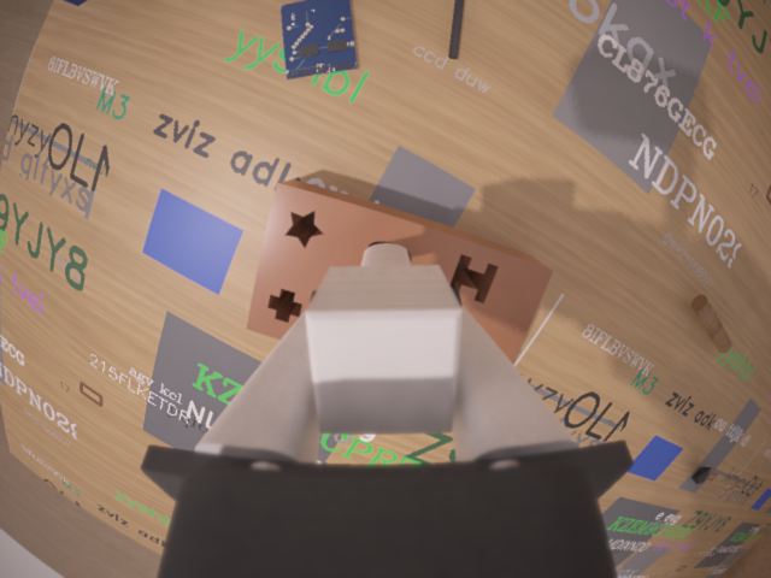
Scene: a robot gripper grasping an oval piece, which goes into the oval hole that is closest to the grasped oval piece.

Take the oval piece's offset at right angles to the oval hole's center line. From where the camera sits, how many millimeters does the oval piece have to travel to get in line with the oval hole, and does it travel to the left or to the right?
2 mm, to the right

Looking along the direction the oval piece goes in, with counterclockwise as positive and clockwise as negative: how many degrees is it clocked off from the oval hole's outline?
18°

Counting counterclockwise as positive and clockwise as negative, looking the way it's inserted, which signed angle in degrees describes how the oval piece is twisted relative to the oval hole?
18°
